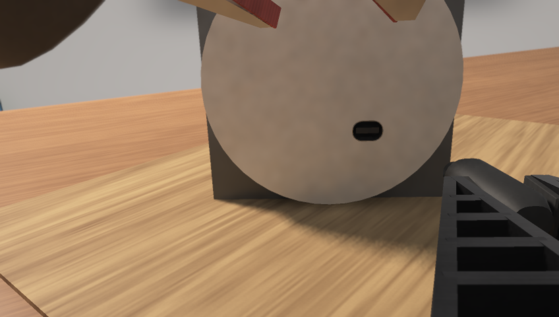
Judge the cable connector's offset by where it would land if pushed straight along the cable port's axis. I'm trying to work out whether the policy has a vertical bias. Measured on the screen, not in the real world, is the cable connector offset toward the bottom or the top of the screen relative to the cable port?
Bottom
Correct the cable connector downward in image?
No
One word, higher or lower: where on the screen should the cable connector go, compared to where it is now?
higher
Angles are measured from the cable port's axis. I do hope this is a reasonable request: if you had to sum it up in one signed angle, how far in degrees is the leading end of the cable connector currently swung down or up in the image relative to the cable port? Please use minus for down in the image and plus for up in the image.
-4°
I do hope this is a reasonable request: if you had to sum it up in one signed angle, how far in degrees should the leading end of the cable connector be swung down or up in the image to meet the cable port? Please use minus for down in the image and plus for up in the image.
+4°
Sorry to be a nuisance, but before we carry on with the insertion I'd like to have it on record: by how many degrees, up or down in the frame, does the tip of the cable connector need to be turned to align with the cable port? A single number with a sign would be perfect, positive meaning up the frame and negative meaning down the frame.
+4°
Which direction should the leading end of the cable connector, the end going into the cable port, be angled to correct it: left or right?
right
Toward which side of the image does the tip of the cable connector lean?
Left
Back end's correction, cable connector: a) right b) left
b
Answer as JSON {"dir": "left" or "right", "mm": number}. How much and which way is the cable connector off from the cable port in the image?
{"dir": "right", "mm": 28}
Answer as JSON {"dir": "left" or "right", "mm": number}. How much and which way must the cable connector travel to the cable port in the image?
{"dir": "left", "mm": 28}
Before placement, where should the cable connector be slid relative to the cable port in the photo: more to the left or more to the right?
It should be slid more to the left.
